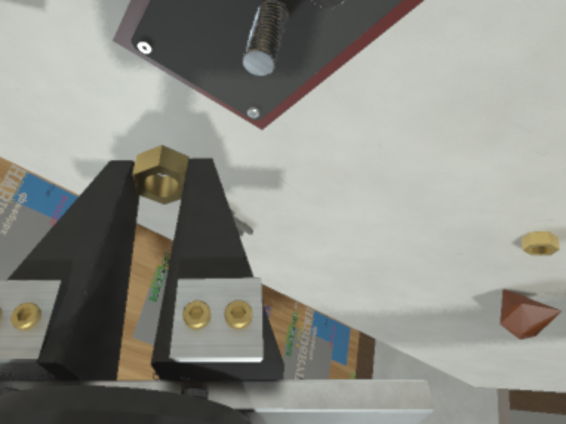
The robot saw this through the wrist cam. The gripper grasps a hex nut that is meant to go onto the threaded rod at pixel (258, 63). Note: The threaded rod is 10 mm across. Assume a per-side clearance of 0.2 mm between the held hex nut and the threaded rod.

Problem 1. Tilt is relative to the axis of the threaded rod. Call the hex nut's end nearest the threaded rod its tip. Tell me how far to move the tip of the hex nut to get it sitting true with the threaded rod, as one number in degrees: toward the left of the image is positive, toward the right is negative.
-9.3°

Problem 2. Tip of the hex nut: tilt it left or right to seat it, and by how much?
Right by 9.3°

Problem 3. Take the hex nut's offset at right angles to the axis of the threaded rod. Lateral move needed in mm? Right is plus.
16.7 mm

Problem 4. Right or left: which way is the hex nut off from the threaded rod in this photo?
It's off to the left.

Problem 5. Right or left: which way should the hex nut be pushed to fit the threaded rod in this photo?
It should be pushed to the right.

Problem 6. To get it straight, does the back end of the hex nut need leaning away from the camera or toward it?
Away from the camera

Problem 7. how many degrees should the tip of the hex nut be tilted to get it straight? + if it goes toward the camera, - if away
+12.4°

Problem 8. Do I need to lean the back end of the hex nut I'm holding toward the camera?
No.

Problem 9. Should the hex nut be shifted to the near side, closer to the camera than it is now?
Yes
